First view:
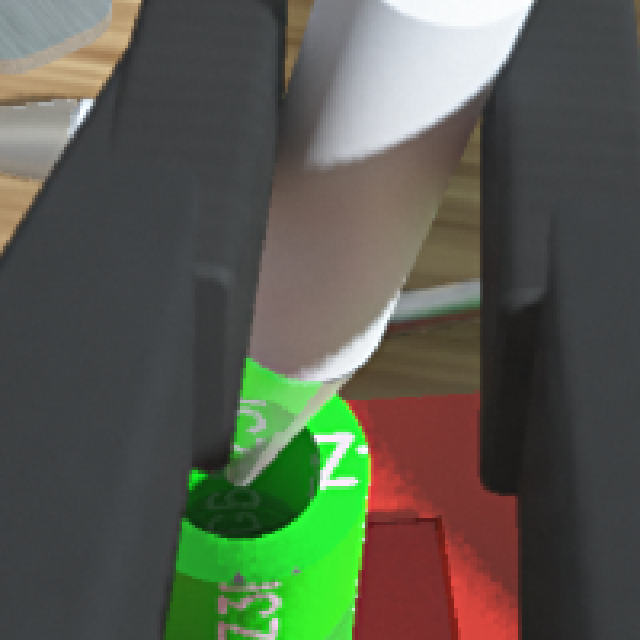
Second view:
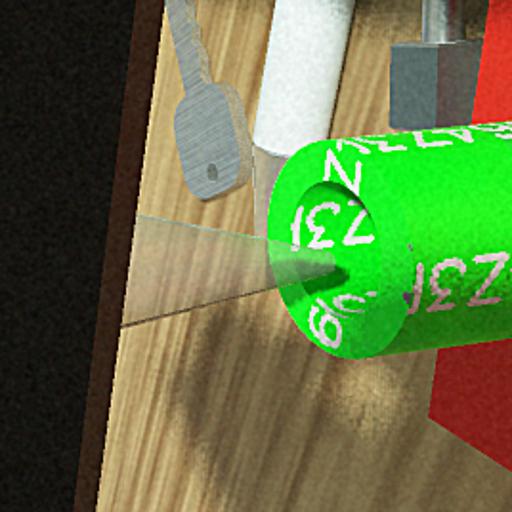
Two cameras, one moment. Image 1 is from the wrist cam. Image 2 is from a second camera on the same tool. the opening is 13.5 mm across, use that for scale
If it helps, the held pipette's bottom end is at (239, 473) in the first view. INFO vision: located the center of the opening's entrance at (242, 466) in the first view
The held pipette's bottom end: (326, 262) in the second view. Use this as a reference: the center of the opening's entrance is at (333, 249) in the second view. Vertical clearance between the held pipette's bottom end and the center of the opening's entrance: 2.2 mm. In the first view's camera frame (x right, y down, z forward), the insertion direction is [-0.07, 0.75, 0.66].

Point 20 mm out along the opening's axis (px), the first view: (247, 322)
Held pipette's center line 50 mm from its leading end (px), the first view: (369, 135)
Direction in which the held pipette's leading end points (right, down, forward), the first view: [-0.22, 0.65, 0.72]
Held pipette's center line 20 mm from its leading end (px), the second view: (151, 268)
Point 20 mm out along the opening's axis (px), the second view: (142, 272)
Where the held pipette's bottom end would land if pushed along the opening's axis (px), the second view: (346, 260)
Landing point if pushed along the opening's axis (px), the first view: (239, 487)

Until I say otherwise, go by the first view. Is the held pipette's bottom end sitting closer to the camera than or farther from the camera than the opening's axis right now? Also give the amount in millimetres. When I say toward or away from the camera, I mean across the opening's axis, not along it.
Closer, 2.0 mm

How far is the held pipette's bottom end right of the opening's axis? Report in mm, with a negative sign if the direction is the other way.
-0.2

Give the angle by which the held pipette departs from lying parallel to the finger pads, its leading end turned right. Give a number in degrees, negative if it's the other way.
-10

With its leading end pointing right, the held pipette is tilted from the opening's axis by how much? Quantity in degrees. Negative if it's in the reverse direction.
-9

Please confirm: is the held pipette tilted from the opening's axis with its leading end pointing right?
No

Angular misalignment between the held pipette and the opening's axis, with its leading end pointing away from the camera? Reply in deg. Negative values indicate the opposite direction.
+7

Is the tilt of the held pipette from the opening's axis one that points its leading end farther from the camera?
Yes

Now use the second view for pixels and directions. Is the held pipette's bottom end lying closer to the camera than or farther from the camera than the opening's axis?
Closer

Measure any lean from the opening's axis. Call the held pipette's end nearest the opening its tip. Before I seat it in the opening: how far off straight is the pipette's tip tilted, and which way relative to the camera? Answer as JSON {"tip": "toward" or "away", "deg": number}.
{"tip": "away", "deg": 10}

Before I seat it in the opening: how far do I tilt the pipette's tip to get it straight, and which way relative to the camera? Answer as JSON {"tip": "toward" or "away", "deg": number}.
{"tip": "toward", "deg": 10}
